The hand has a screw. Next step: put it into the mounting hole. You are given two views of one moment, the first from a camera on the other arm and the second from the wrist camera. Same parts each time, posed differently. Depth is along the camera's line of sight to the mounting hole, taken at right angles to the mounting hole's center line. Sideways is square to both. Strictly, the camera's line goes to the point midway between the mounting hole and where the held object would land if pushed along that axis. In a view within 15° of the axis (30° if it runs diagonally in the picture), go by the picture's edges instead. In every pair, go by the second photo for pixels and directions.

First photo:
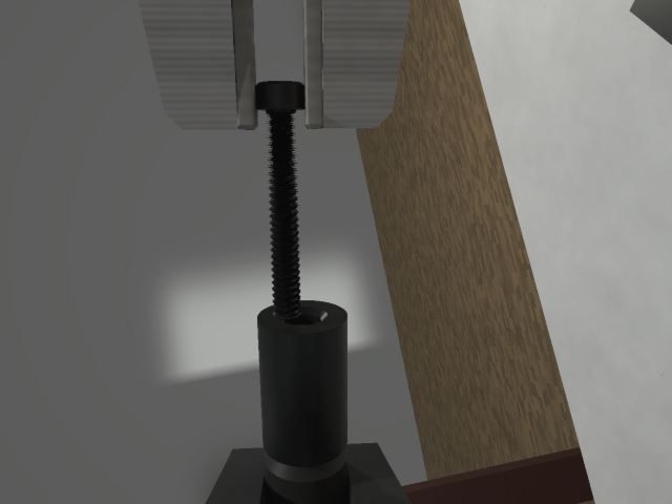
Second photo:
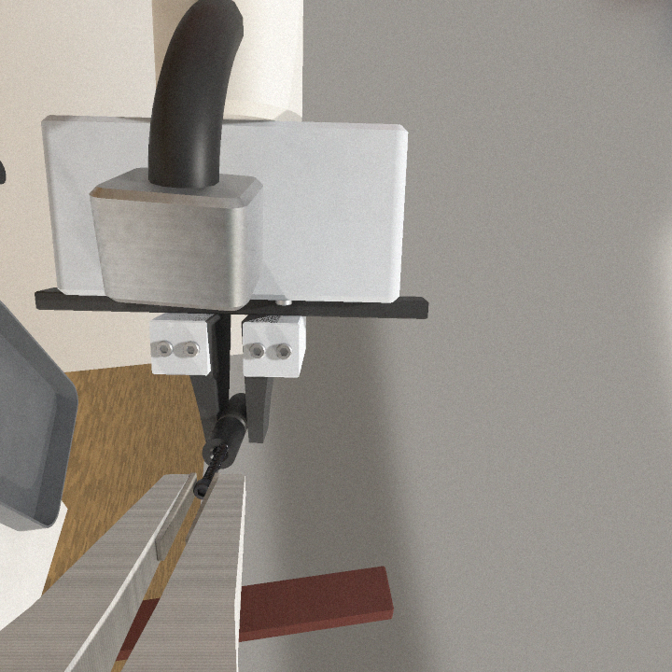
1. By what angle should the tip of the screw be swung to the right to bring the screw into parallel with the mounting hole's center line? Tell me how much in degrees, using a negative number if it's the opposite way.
0
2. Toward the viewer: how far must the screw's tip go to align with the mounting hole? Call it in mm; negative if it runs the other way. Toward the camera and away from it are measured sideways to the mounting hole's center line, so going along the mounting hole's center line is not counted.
-3.1
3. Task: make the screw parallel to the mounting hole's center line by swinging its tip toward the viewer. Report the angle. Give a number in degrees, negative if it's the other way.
0
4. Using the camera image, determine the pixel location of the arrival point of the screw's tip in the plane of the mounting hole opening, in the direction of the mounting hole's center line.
(224, 445)
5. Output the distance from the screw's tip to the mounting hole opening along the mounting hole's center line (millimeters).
1.1

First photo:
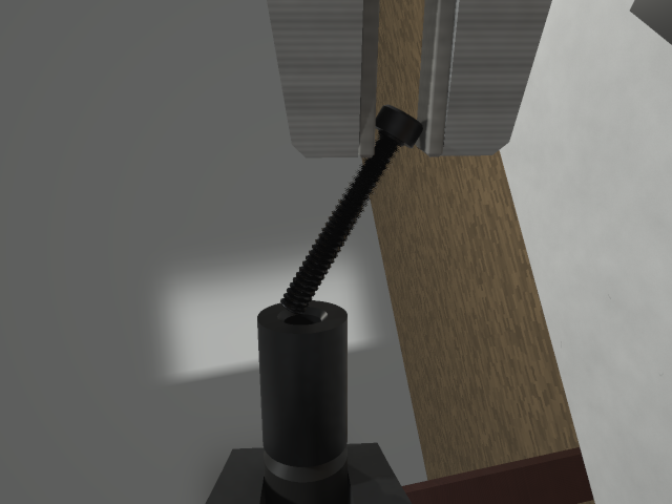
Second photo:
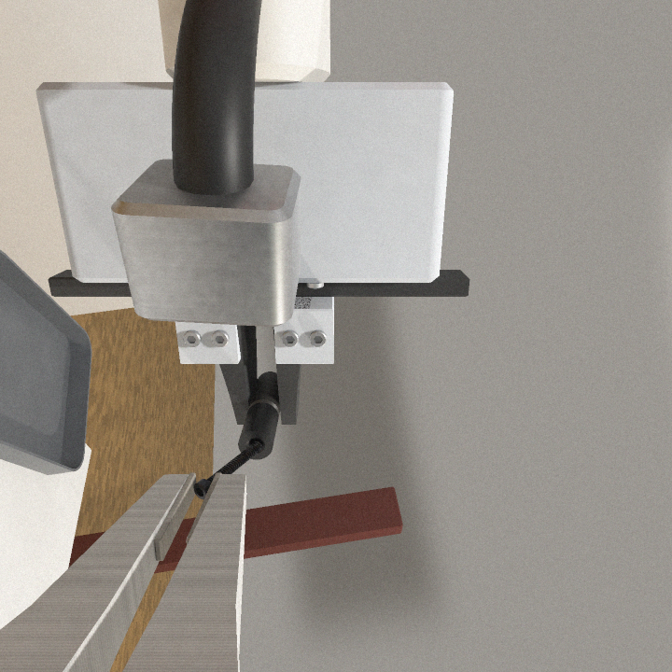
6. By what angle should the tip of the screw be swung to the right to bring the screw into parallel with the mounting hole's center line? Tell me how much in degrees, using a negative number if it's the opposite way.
-30
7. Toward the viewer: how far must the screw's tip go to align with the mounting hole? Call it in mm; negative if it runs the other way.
-1.3
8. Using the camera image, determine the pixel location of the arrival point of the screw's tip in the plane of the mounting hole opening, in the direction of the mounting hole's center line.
(259, 442)
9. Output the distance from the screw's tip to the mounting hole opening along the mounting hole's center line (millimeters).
1.3

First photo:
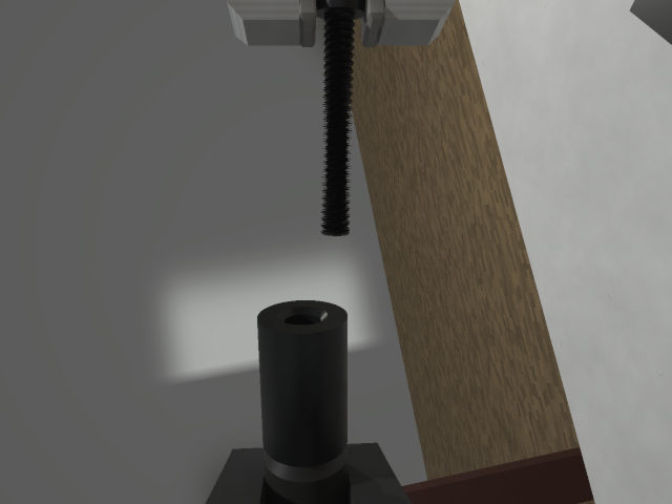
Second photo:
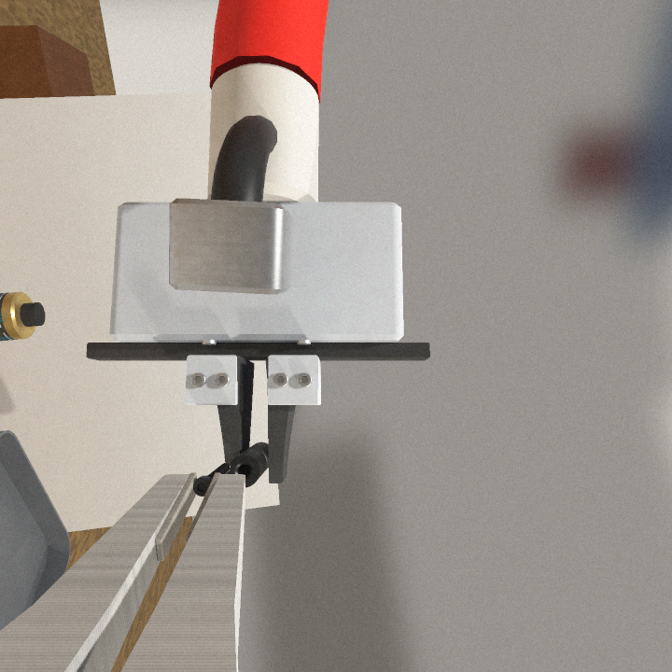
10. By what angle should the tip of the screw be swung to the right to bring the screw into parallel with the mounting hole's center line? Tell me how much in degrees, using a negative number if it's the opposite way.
-2
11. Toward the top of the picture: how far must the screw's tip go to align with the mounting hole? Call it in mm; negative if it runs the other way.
-2.6
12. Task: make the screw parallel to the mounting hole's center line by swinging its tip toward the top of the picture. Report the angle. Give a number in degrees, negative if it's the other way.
-2
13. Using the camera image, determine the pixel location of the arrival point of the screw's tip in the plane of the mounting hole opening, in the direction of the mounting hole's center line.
(232, 462)
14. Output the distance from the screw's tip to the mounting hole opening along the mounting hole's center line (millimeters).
9.6

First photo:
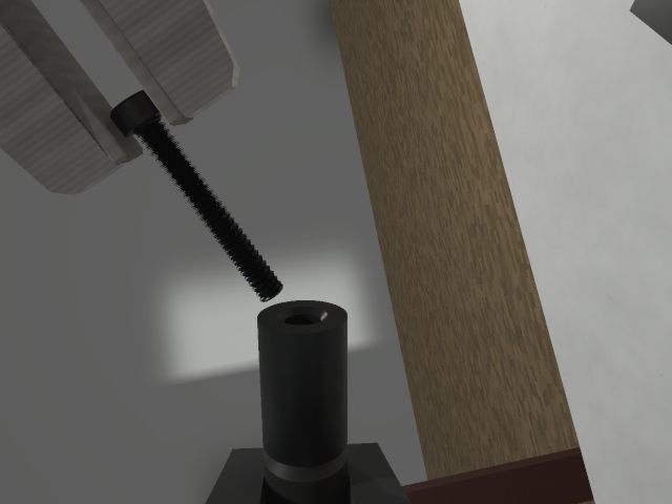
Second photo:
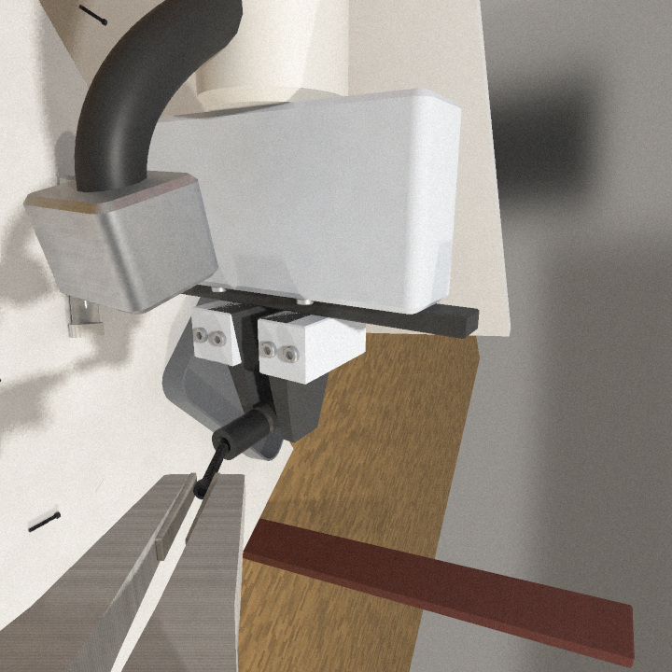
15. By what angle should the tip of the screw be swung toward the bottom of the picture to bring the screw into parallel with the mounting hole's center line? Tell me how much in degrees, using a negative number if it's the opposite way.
16
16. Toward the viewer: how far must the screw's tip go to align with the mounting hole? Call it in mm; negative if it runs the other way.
-3.5
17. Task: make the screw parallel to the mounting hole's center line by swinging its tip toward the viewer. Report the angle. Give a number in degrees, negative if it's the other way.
28
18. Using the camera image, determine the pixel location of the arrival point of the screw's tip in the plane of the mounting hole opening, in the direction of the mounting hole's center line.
(230, 442)
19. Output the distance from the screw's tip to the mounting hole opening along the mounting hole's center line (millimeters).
3.2

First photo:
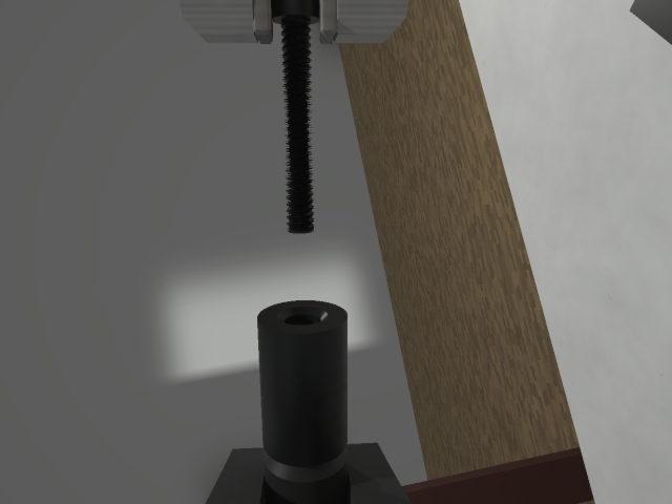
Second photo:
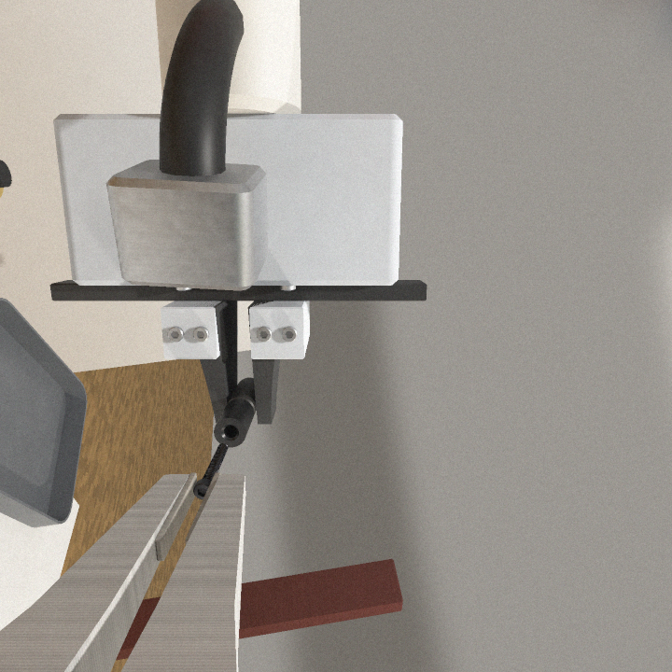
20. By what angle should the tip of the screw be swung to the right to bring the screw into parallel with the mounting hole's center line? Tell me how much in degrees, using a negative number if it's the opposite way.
0
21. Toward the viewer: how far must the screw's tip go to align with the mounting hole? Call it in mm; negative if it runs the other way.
0.0
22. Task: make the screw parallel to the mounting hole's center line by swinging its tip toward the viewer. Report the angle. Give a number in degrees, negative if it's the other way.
0
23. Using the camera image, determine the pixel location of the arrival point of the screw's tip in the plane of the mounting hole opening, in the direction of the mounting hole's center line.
(230, 432)
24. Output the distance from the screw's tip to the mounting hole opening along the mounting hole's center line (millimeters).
9.5
